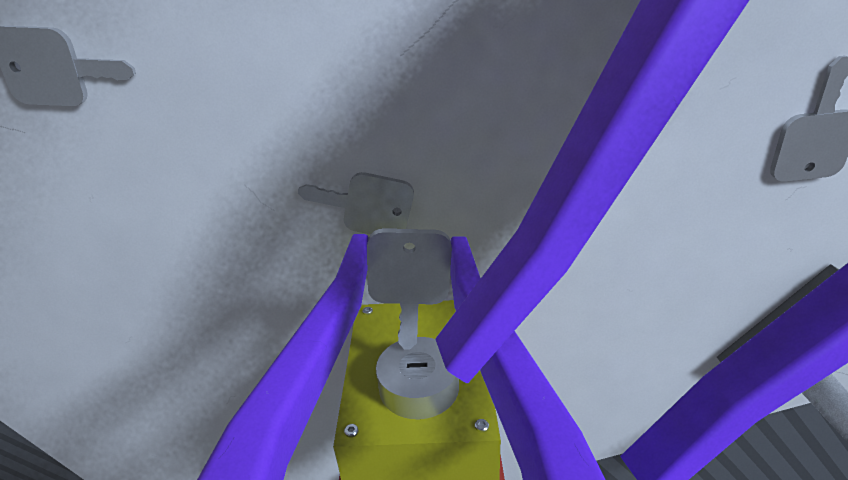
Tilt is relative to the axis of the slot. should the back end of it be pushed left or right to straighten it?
left

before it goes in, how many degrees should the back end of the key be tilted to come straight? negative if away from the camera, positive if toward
+3°

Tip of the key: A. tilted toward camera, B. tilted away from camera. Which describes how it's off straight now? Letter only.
A

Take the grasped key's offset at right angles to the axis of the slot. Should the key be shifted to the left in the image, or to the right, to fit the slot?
It should be shifted to the right.

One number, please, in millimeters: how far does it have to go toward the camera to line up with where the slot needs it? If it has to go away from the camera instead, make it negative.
+7.2 mm
